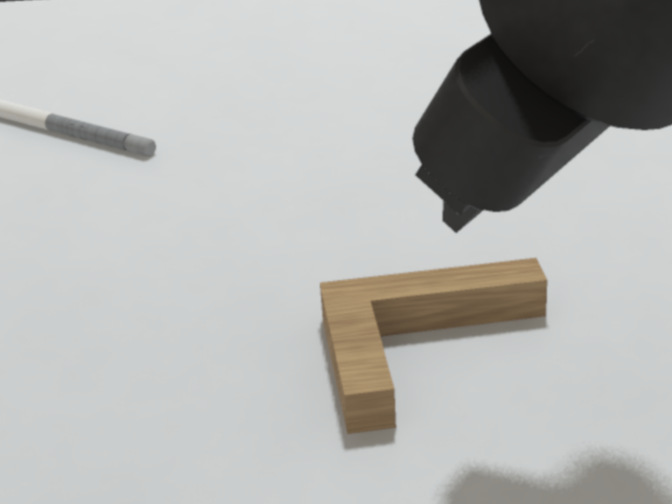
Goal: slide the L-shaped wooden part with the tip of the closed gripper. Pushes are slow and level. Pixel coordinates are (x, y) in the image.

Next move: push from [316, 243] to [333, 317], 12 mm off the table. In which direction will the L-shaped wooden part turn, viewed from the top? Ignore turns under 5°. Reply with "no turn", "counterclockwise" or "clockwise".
counterclockwise

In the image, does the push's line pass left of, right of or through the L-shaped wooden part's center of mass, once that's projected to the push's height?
Left of it

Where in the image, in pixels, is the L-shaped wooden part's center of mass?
[405, 324]

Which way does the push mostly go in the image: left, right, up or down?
down
